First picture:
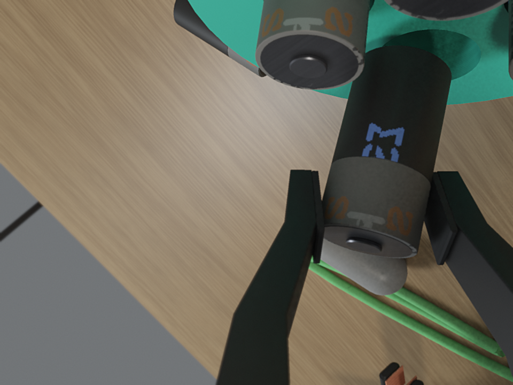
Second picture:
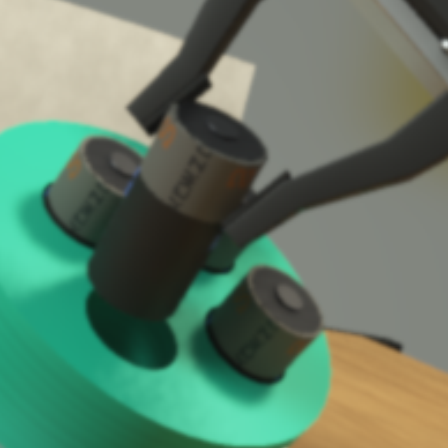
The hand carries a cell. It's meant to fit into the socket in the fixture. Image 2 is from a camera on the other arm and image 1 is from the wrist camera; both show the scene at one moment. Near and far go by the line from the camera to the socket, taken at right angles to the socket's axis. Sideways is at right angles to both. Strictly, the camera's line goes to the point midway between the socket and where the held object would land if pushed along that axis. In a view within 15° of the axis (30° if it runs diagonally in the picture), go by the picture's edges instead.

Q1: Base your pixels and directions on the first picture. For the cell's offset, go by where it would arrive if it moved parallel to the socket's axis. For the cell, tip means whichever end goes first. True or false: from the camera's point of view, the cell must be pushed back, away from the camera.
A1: True
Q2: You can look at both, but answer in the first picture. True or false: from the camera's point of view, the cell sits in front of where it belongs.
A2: True
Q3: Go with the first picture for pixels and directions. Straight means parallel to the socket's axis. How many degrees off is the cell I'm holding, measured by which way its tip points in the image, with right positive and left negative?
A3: 8°
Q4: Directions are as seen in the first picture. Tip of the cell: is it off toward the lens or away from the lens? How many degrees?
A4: Away from the lens, 2°
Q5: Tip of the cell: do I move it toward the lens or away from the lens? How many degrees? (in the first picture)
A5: Toward the lens, 2°
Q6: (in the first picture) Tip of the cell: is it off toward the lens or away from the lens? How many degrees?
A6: Away from the lens, 2°
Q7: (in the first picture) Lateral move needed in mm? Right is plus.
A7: 6.4 mm
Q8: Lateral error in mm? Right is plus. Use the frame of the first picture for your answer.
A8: -6.4 mm
